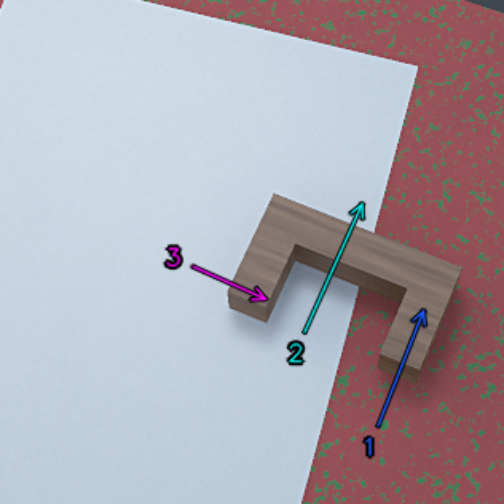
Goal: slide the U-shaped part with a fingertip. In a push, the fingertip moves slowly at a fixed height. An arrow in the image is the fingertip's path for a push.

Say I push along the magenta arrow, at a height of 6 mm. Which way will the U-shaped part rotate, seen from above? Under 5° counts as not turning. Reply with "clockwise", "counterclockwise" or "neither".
counterclockwise
